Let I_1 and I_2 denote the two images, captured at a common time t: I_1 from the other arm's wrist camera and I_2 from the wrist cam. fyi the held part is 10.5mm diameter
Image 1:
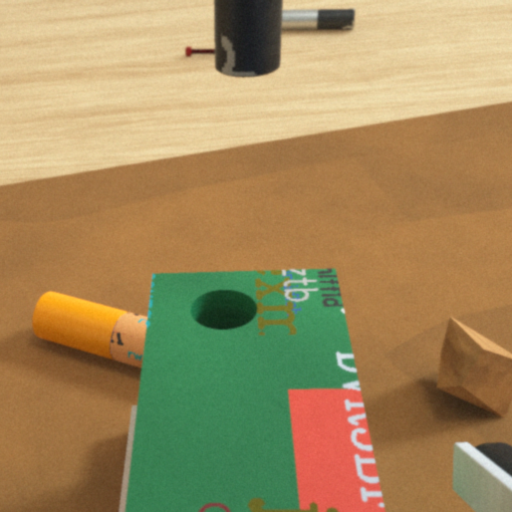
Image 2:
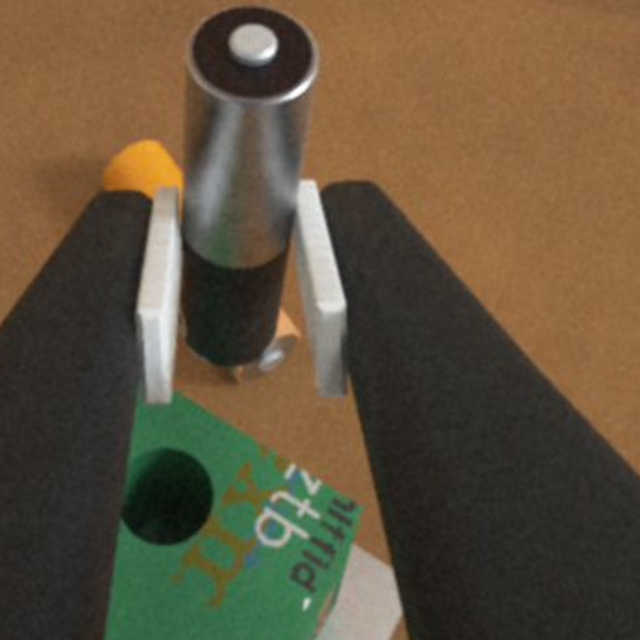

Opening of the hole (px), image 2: [165, 495]
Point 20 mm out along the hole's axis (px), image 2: [159, 438]
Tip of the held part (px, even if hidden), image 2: [227, 322]
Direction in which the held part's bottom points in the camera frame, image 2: [-0.02, 0.66, 0.75]
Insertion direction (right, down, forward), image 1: [0.07, 0.76, 0.65]
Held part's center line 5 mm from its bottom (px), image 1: [247, 35]
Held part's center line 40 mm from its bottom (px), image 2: [249, 82]
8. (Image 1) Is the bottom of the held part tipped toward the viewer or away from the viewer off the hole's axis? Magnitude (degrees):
Toward, 3 deg
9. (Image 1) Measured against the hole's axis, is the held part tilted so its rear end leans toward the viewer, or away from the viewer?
Away
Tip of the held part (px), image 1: [247, 68]
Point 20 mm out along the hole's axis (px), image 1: [221, 216]
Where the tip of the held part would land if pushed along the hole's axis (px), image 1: [246, 285]
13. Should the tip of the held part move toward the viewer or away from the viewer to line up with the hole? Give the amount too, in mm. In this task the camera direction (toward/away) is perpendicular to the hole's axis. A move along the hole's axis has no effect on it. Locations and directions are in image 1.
Toward, 8 mm
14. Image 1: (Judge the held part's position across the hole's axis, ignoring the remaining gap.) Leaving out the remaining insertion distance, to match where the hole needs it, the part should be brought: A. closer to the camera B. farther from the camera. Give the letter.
A
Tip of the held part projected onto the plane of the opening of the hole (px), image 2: [226, 465]
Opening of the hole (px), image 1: [223, 309]
